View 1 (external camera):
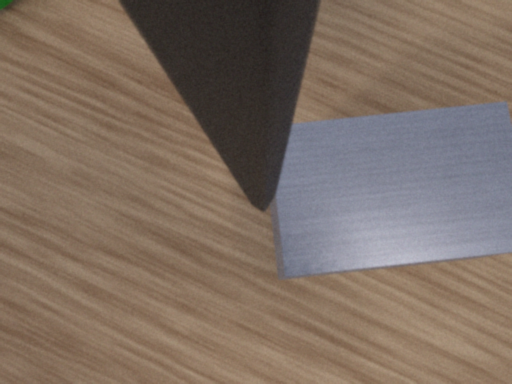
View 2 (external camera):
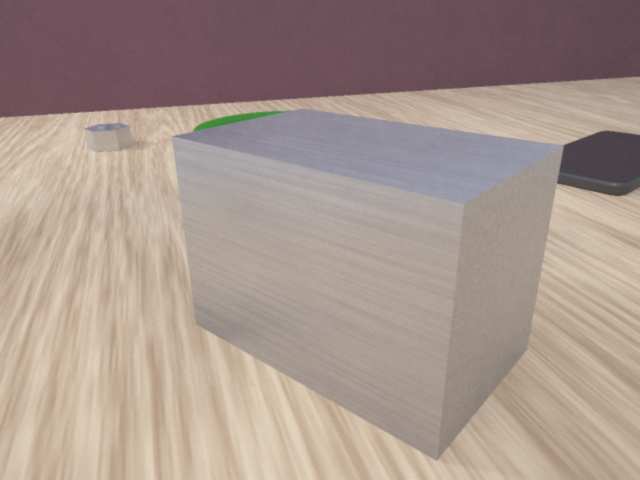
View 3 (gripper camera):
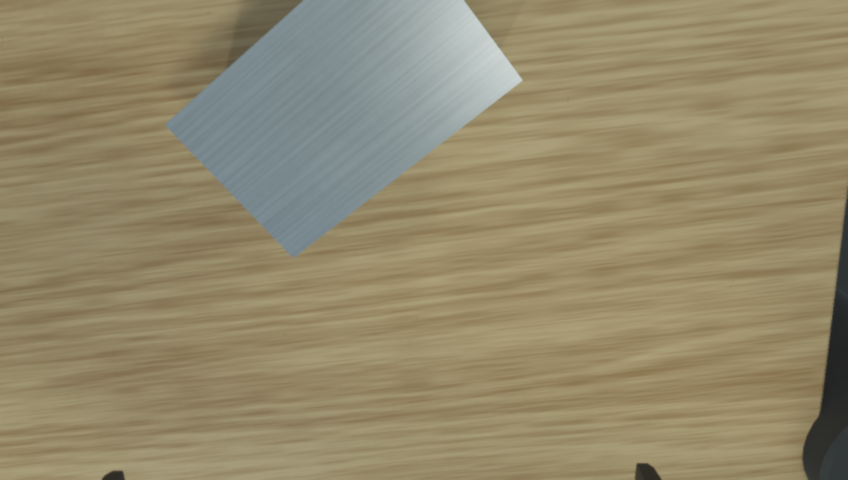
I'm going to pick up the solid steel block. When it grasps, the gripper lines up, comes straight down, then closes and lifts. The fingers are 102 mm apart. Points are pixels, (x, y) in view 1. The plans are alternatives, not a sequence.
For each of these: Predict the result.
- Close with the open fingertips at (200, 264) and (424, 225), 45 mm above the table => A finger hits the solid steel block on the way in.
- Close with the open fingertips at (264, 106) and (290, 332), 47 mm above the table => It slips out of the fingers as they lift.
